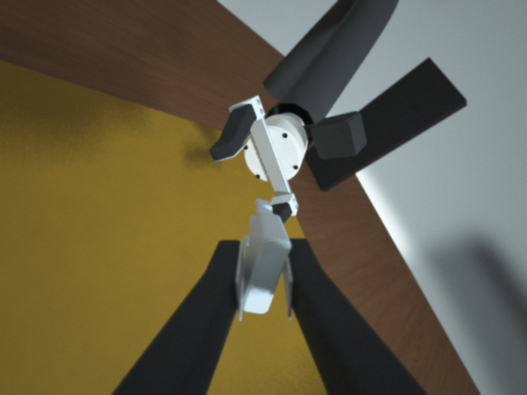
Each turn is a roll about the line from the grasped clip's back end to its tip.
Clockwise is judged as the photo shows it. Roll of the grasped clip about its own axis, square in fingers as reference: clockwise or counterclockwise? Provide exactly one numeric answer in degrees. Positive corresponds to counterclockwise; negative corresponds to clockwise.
-18
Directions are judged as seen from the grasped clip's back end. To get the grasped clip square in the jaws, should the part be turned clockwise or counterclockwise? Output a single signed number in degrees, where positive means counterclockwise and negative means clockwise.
18
